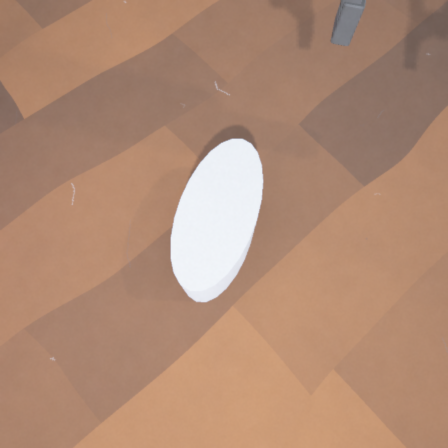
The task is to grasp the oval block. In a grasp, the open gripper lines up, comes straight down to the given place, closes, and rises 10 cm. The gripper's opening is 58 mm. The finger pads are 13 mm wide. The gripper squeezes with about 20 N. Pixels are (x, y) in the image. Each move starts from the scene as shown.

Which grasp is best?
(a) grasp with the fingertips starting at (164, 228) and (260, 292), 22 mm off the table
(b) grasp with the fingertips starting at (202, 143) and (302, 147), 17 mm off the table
(a)

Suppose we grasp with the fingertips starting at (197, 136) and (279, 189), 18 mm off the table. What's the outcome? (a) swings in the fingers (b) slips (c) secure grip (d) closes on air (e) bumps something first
b

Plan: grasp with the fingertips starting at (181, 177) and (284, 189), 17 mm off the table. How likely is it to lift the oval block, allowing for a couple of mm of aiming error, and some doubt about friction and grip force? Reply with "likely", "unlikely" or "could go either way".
likely

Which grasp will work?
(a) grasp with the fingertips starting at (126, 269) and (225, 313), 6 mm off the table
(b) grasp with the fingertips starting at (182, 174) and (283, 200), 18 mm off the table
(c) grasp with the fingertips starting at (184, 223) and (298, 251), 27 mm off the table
(b)

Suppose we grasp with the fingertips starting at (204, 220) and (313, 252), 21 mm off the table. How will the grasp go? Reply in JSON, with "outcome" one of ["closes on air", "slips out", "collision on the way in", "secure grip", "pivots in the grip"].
{"outcome": "collision on the way in"}

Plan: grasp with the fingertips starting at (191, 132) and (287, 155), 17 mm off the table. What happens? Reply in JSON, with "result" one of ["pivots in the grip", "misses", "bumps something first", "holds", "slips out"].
{"result": "misses"}

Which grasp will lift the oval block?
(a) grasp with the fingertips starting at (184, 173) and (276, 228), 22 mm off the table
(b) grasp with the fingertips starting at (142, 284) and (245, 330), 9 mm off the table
(a)
